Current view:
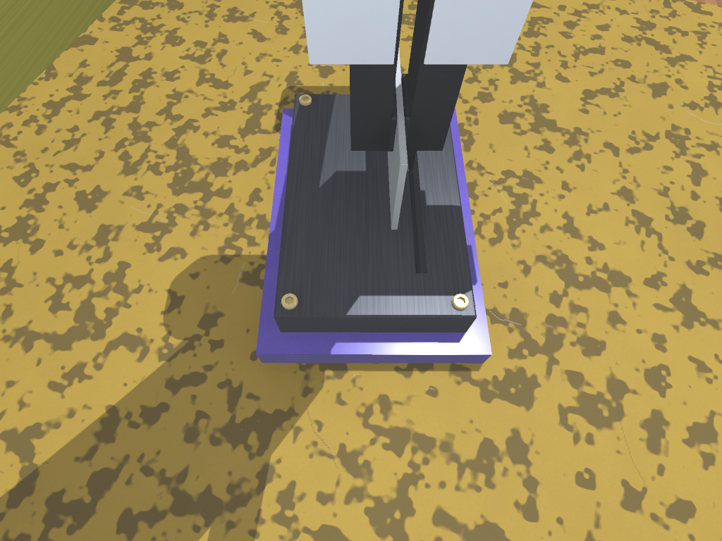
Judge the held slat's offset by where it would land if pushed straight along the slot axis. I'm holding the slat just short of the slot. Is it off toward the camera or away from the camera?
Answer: It's off away from the camera.
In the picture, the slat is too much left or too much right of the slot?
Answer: Too much left
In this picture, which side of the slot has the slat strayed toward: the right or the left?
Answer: It has strayed toward the left.
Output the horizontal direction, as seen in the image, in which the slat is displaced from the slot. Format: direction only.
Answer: left
